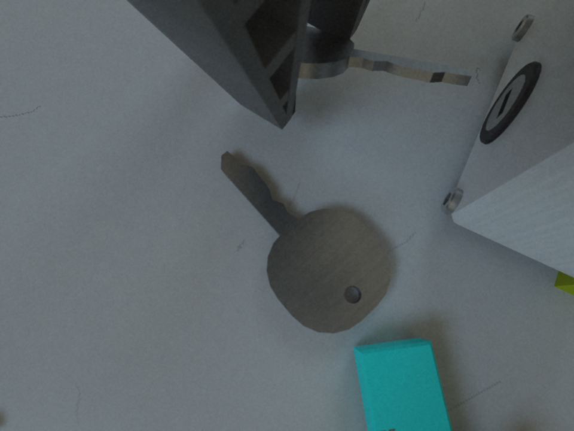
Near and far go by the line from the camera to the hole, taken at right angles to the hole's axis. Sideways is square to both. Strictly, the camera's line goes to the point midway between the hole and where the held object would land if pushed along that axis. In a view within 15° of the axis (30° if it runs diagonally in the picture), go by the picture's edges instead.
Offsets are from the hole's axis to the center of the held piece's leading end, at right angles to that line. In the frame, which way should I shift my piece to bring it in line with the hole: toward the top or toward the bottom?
bottom
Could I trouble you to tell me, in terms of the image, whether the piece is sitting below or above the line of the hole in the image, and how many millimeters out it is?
Above, 2 mm
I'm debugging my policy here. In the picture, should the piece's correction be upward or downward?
Downward
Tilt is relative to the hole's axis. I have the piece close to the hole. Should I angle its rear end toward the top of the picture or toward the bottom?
Top
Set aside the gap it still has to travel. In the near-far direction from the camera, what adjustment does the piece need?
Move it farther from the camera.
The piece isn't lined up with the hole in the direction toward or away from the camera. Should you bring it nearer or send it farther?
Farther
